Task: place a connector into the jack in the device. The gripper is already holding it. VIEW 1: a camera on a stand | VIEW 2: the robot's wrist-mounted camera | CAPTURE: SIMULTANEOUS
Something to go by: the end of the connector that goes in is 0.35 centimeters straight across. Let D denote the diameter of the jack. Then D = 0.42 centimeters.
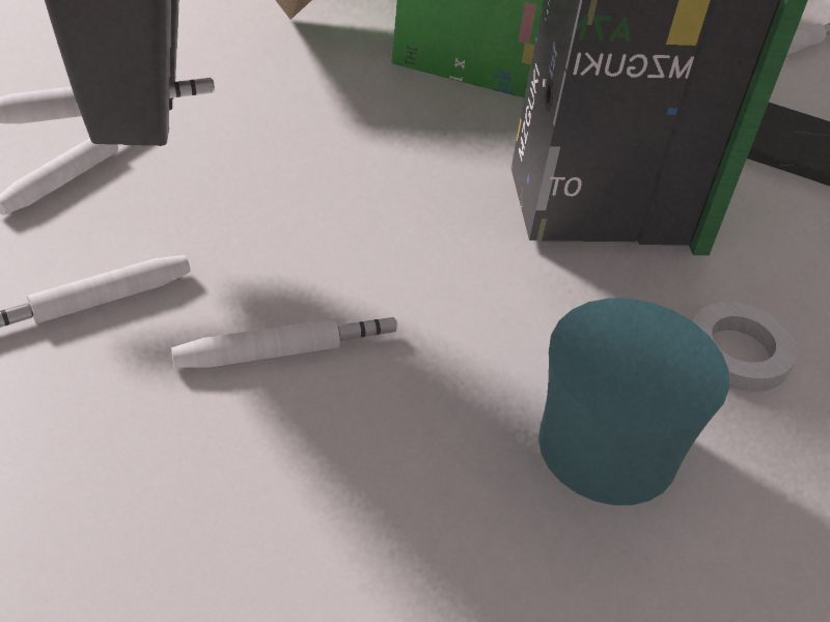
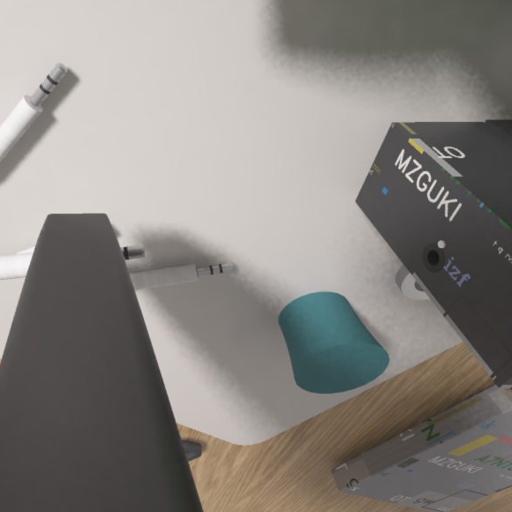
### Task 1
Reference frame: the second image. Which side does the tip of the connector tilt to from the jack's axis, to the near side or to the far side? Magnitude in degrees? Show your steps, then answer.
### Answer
If it were straight, the connector would be seen about 82° from end-on
It's seen about 92° from end-on
Its rear end leans 92 - 82 = 10° to the far side, so its tip points to the near side
Answer: 10 deg to the near side
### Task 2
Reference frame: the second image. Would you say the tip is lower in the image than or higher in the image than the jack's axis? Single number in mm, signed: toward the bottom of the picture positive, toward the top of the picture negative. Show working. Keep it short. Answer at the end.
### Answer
Tip at x=144, y=251, jack at x=433, y=257
Gap along the axis ≈ 77.3 mm
Pushed straight in, it lands at x=433, y=249
Its miss has a component of 8.8 px toward the top of the picture
Scale that way ≈ 3.78 px/mm
Offset = 8.8 / 3.78 = 2.3 mm
Answer: -2.3
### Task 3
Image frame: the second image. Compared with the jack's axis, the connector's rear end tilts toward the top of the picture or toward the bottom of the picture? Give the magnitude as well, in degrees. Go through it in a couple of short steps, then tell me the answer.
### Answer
Tip at x=144, y=251
30 mm back along its center line: x=34, y=264
If it were straight, that would be at x=30, y=252
The difference has a component of 12.1 px toward the bottom of the picture
At about 3.75 px/mm, that's 12.1 / 3.75 = 3.2 mm
Its rear end leans asin(3.2 / 30) = 6° that way, so its tip points toward the top of the picture
Answer: 6 deg down
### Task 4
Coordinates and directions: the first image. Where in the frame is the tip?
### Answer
x=213, y=84
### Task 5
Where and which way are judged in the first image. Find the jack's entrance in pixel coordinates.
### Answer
x=548, y=94
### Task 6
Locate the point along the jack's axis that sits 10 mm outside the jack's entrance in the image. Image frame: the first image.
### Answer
x=507, y=93
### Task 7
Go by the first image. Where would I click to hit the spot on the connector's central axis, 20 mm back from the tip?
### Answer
x=123, y=95
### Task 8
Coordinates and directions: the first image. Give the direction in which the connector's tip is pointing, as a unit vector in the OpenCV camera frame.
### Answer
[0.96, -0.17, 0.23]
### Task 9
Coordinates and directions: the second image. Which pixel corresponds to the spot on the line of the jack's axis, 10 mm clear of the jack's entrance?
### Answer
x=396, y=258
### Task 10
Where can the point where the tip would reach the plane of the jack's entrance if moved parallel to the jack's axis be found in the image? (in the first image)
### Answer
x=546, y=94
